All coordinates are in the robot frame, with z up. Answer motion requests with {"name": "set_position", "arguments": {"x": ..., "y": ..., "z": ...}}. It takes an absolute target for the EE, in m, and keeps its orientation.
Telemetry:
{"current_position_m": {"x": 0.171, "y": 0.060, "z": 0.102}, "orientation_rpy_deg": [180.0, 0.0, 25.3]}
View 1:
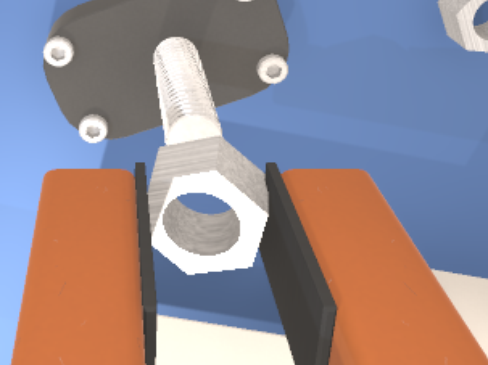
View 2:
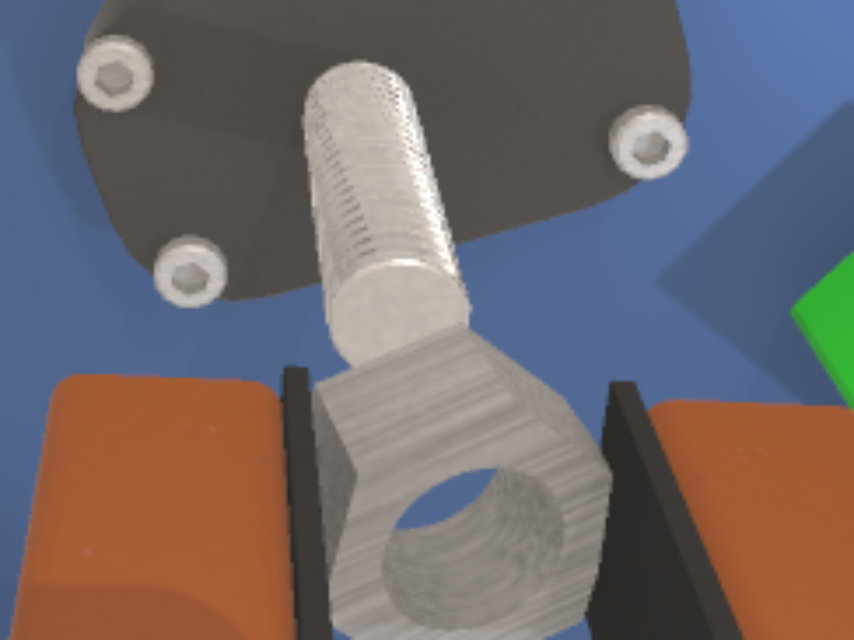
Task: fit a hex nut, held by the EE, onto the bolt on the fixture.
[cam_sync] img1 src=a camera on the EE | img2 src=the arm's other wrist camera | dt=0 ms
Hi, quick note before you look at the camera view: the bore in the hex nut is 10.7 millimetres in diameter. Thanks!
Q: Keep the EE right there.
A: {"name": "set_position", "arguments": {"x": 0.171, "y": 0.060, "z": 0.102}}
